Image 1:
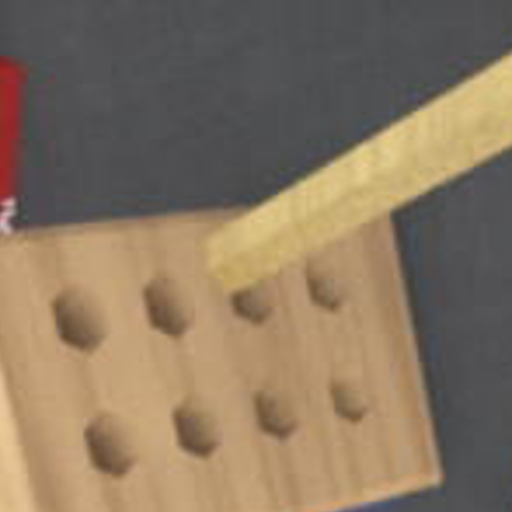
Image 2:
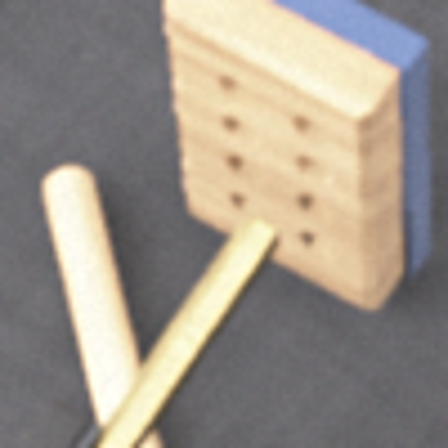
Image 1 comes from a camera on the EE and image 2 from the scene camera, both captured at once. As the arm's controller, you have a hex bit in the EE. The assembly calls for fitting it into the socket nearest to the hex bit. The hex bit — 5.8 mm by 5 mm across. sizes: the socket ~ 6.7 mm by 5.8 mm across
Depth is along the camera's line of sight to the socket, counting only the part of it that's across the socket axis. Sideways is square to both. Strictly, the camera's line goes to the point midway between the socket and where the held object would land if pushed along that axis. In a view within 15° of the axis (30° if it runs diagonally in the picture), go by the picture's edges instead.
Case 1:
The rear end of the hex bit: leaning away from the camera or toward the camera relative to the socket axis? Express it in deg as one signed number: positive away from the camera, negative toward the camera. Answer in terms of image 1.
1.7
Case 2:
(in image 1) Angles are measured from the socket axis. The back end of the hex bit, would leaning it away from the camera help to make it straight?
No
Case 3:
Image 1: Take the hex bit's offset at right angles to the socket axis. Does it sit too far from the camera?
No.
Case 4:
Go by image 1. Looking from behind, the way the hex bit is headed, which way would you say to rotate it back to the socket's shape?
Counterclockwise.
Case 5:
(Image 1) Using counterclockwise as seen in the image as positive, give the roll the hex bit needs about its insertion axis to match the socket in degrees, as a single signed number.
18.5
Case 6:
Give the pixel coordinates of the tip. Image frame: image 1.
(227, 263)
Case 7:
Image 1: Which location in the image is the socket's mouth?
(169, 305)
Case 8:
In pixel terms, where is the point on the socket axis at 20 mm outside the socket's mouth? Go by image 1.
(311, 229)
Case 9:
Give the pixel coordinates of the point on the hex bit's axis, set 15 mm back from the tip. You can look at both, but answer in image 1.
(351, 193)
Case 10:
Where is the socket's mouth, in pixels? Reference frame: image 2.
(313, 170)
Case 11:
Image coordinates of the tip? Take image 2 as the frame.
(264, 228)
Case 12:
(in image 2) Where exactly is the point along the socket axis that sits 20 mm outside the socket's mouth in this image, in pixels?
(233, 281)
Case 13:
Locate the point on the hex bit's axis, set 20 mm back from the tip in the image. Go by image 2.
(185, 344)
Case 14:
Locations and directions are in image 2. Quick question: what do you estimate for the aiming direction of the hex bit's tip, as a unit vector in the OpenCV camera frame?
[0.52, -0.77, 0.36]
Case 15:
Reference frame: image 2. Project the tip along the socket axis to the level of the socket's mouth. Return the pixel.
(313, 160)
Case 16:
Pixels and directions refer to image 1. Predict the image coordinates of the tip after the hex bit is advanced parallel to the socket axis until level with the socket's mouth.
(146, 307)
